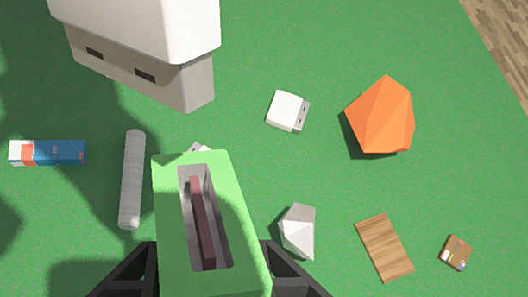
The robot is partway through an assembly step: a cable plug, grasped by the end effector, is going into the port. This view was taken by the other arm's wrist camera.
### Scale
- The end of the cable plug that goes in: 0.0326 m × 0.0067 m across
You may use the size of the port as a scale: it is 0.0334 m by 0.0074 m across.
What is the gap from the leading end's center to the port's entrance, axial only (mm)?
22 mm
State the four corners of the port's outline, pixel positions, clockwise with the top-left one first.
[175, 165], [207, 162], [234, 267], [191, 272]
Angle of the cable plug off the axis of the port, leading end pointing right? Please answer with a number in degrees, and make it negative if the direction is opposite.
3
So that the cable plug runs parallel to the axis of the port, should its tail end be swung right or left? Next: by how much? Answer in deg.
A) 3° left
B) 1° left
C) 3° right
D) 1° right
C
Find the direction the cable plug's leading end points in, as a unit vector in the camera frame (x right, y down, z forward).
[0.04, 0.68, 0.73]
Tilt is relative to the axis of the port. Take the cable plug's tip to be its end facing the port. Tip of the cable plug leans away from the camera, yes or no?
Yes
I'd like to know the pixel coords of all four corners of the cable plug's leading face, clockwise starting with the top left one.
[74, 61], [102, 50], [215, 100], [186, 116]
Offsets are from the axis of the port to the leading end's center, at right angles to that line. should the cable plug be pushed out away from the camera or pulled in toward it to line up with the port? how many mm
pulled in toward the camera, 12 mm
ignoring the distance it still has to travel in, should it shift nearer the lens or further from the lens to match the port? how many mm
nearer the lens, 12 mm
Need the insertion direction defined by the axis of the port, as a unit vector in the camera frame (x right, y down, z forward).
[-0.01, 0.74, 0.68]
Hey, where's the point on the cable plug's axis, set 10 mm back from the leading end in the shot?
[126, 19]
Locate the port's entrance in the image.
[200, 208]
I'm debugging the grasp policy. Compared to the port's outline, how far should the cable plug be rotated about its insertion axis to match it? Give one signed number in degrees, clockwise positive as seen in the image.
37°
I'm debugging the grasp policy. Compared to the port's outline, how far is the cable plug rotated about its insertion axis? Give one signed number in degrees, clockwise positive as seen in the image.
-37°
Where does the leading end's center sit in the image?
[138, 79]
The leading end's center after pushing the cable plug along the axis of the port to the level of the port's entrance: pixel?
[152, 179]
